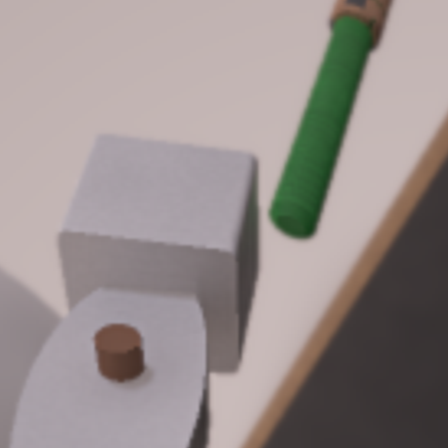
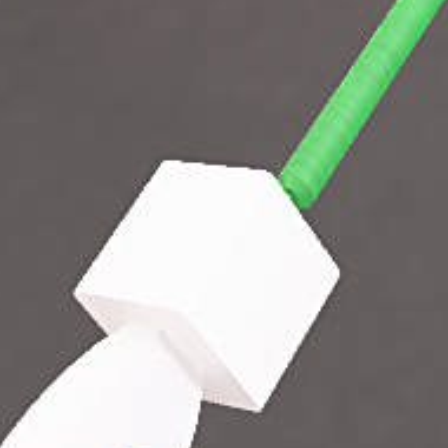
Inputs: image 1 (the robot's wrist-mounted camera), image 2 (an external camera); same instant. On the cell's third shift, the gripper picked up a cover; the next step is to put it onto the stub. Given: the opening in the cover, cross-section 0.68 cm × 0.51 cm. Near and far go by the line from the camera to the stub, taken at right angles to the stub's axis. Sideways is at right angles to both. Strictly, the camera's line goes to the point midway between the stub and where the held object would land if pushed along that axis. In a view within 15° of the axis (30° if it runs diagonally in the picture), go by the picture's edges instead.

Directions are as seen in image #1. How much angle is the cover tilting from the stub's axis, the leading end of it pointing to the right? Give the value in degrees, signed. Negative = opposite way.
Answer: -4

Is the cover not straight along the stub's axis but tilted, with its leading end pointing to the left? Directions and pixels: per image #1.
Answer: yes

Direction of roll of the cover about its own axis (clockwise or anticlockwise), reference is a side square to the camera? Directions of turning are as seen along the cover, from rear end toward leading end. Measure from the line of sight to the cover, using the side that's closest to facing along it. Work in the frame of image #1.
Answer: anticlockwise

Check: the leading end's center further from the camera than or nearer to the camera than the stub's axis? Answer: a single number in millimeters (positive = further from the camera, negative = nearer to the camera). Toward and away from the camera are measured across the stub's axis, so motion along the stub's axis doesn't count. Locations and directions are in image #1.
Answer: -4.0

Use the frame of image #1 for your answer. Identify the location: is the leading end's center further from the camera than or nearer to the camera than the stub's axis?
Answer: nearer

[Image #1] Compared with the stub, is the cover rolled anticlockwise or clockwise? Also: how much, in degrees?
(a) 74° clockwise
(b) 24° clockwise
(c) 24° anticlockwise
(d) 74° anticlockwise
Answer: c

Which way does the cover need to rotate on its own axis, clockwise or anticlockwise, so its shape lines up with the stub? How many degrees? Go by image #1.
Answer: clockwise, 24°

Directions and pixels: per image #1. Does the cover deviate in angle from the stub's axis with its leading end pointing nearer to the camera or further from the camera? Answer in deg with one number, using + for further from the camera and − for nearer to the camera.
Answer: -1
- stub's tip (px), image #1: (291, 226)
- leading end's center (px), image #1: (181, 207)
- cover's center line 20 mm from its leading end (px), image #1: (148, 319)
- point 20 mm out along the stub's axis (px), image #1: (259, 321)
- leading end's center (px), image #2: (252, 217)
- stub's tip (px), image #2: (289, 198)
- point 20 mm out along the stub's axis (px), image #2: (204, 328)
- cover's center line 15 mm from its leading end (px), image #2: (181, 328)
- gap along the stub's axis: 12.1 mm
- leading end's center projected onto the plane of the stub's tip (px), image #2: (305, 138)
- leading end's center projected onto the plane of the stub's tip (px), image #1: (205, 152)
